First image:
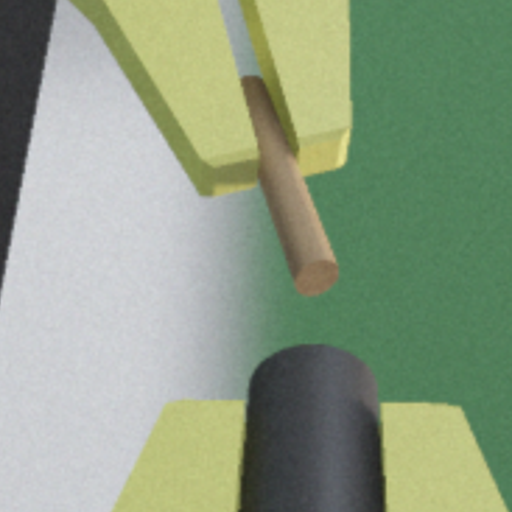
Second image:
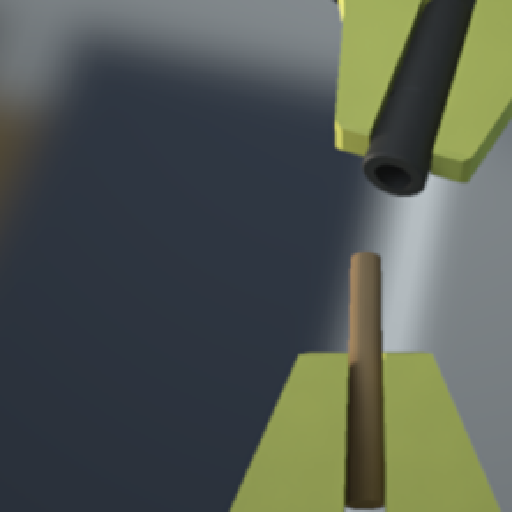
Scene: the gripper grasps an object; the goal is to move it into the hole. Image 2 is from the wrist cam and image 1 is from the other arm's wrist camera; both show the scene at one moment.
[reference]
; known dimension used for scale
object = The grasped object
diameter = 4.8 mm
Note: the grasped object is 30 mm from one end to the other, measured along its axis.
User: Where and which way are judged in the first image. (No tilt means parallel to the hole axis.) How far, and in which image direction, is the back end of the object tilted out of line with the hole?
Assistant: 18° to the left

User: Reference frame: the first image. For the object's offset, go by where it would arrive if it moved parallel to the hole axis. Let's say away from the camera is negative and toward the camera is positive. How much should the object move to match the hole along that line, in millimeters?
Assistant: +2.8 mm

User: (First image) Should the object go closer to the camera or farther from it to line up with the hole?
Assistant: Closer

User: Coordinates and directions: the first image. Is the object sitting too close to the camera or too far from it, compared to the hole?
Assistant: Too far
